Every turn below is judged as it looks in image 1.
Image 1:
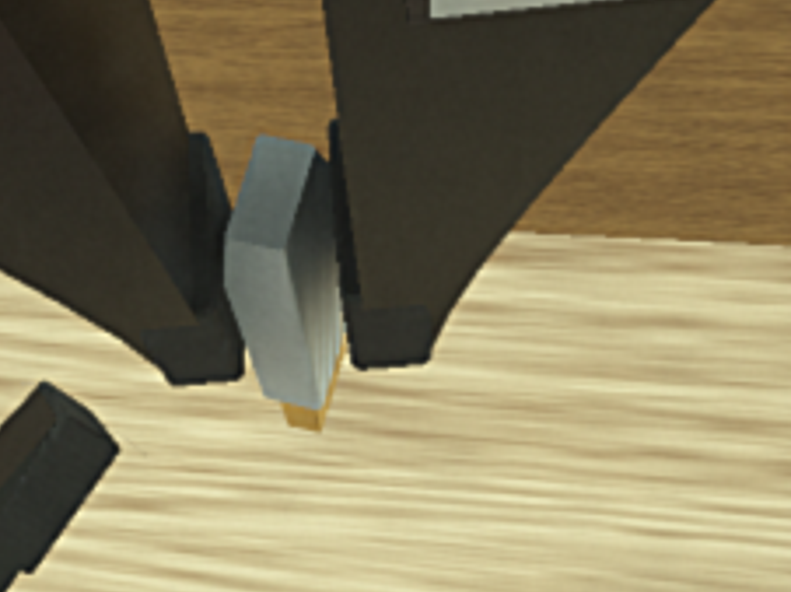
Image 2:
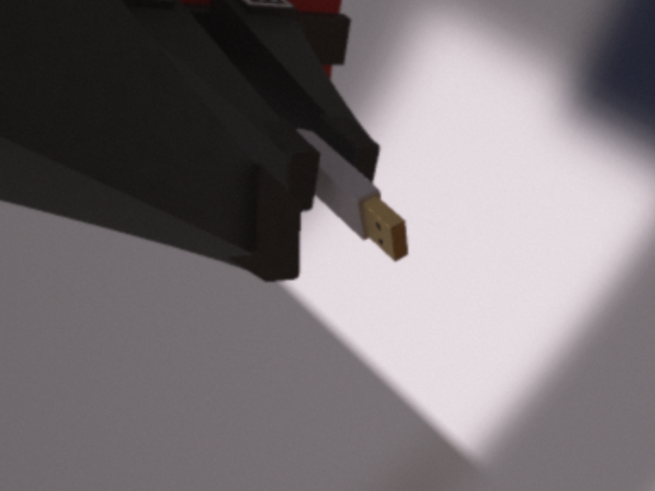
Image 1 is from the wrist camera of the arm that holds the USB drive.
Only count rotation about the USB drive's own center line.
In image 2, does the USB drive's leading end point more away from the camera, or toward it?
Toward
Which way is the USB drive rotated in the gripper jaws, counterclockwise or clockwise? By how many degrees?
Clockwise, 19°
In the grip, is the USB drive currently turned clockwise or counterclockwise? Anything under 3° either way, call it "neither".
Clockwise
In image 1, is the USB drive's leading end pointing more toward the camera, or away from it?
Away
